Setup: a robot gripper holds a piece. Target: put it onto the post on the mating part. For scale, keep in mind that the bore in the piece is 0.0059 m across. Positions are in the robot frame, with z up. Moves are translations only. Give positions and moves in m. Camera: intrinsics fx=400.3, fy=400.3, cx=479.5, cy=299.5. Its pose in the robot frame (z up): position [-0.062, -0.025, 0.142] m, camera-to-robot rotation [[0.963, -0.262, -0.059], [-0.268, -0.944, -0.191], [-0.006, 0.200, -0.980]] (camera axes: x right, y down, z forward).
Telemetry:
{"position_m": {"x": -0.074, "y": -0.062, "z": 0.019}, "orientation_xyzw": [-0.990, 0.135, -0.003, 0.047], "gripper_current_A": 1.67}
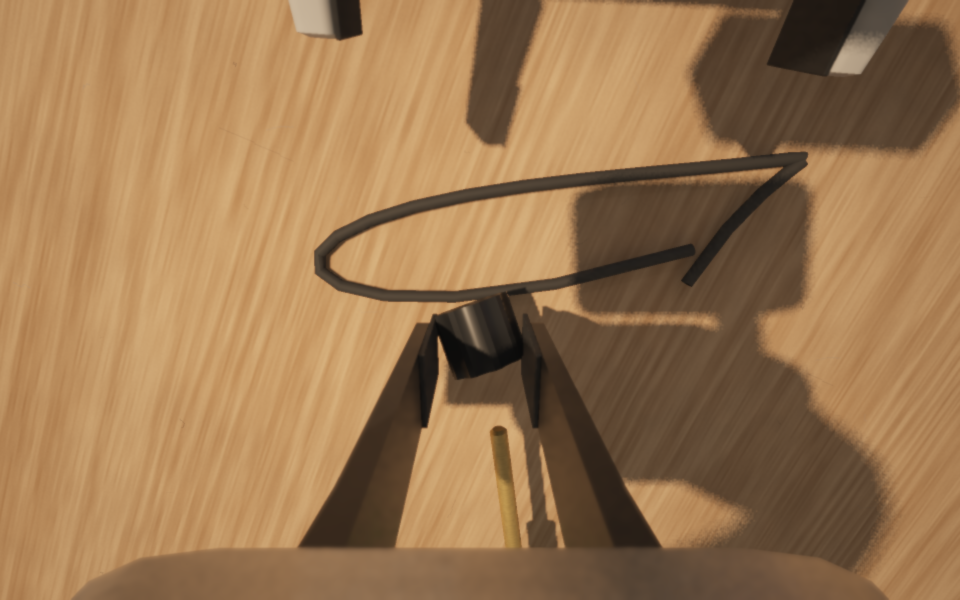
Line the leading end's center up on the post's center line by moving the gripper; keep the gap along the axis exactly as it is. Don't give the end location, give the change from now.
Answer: {"x": 0.000, "y": 0.000, "z": 0.004}
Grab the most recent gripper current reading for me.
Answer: 1.67 A
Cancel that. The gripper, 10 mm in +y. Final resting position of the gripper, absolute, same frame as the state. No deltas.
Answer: {"x": -0.074, "y": -0.052, "z": 0.019}
